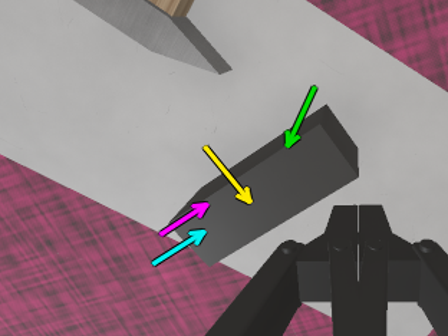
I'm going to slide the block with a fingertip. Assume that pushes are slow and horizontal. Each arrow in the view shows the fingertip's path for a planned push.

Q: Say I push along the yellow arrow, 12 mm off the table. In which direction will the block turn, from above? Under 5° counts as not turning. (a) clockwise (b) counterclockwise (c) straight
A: b
